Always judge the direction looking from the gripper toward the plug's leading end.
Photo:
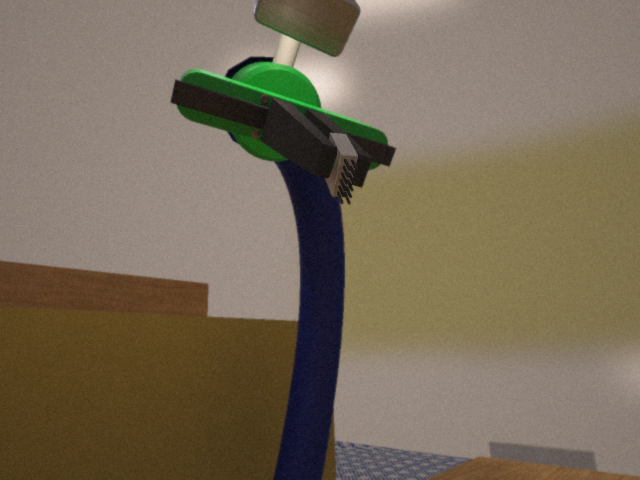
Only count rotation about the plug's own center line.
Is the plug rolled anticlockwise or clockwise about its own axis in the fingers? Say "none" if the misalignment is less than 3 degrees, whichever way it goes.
clockwise
